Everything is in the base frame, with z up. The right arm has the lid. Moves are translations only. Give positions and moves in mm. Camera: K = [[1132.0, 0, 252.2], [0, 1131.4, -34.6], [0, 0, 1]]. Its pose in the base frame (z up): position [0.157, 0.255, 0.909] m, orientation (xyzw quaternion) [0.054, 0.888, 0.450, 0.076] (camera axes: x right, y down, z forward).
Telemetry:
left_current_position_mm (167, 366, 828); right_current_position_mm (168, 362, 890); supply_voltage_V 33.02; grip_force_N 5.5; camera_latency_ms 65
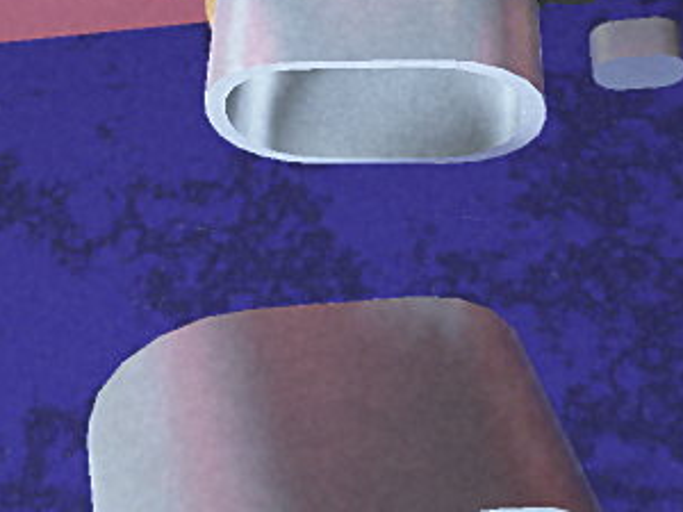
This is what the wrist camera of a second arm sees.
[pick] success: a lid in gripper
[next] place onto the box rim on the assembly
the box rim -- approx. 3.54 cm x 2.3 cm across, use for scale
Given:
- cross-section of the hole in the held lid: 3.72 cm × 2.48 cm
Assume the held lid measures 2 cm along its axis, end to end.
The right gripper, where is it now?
(168, 362, 890)

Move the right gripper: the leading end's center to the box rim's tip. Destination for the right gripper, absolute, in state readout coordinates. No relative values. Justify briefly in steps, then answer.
Now at (168, 362, 890)
Move by (-5, -3, -29)
x: 168 - 5 = 163
y: 362 - 3 = 359
z: 890 - 29 = 861
Final answer: (163, 359, 861)

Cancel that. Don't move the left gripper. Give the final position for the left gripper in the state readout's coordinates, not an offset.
(167, 366, 828)
